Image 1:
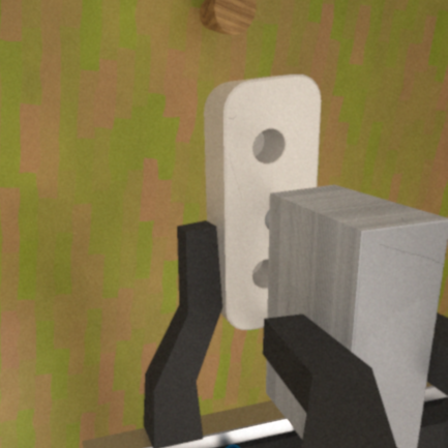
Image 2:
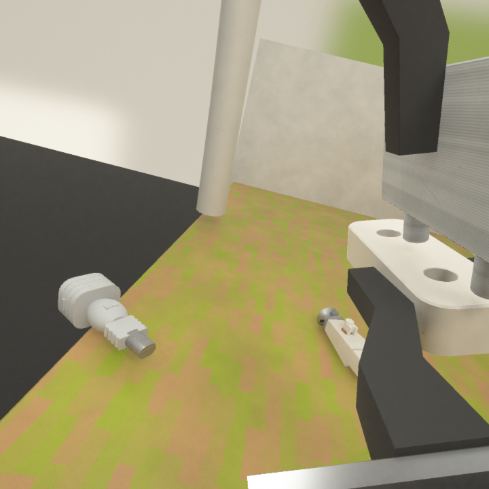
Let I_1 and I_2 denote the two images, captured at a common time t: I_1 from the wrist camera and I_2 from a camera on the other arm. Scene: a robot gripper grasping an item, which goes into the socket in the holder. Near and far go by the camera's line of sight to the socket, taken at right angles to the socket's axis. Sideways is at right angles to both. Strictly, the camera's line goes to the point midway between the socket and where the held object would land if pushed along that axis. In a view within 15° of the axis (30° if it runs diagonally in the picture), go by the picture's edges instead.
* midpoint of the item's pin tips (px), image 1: (276, 280)
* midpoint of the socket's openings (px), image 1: (268, 213)
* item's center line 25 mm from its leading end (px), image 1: (318, 311)
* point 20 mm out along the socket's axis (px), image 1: (303, 228)
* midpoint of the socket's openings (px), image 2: (410, 250)
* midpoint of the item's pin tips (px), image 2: (446, 261)
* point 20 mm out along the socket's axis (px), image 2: (417, 197)
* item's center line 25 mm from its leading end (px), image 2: (455, 181)
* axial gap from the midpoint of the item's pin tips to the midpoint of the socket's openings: 4.5 mm
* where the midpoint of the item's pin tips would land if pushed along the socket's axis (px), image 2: (443, 274)
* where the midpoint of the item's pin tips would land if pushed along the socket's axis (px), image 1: (269, 275)
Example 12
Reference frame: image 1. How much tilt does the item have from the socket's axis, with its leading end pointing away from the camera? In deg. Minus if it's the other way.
+2
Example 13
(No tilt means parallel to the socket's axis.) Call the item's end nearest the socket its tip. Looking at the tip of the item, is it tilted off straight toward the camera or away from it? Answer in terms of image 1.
Away
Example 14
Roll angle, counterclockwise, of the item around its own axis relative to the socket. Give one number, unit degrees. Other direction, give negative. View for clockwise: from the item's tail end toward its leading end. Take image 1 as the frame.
0
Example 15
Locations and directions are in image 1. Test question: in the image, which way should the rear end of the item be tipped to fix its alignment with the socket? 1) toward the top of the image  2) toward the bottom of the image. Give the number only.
1
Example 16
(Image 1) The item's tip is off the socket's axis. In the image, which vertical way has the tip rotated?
Up
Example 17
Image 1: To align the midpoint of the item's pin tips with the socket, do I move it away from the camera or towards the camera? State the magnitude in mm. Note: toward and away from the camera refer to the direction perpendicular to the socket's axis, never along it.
12.0 mm towards
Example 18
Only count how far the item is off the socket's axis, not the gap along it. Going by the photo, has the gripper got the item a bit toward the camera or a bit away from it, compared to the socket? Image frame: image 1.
A bit away from the camera, 12.0 mm.
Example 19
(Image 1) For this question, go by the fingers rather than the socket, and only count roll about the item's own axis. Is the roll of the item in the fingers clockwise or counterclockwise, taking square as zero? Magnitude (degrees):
1° counterclockwise
